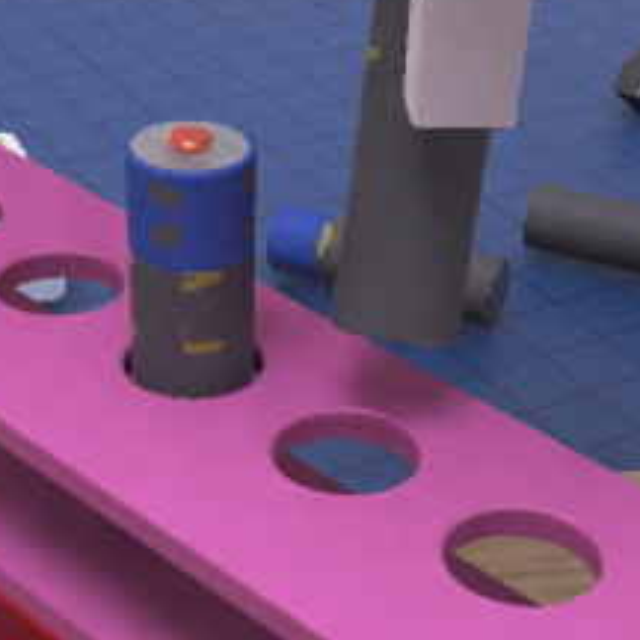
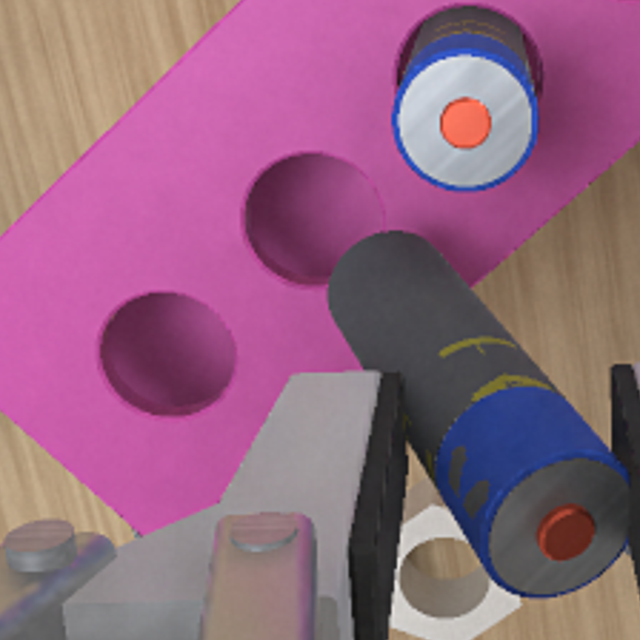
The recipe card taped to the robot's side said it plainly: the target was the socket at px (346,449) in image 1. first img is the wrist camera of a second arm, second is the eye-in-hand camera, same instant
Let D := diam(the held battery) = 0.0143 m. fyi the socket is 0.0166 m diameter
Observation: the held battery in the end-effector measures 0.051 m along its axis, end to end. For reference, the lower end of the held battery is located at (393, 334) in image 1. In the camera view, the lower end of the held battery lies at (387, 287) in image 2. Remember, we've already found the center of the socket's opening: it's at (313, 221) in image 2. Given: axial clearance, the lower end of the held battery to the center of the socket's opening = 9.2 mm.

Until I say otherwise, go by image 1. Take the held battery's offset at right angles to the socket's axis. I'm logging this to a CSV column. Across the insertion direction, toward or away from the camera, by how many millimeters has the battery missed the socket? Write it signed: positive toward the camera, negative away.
-9.8
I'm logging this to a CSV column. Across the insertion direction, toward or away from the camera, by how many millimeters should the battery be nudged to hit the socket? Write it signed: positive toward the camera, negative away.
9.8
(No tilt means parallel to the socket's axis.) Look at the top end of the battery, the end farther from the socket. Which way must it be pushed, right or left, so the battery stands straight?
Left
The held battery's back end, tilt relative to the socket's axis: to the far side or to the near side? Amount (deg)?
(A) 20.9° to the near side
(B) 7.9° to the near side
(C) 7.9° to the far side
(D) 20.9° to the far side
D
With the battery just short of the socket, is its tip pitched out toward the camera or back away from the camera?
Out toward the camera
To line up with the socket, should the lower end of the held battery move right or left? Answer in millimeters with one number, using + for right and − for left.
-4.5
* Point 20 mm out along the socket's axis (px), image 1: (355, 287)
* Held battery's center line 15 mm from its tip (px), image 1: (414, 197)
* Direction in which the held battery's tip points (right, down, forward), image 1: [-0.14, 0.94, 0.32]
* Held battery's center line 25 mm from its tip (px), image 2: (460, 388)
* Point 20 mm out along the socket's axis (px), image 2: (289, 271)
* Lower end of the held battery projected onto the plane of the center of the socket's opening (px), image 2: (392, 264)
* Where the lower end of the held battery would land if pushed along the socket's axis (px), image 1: (388, 404)
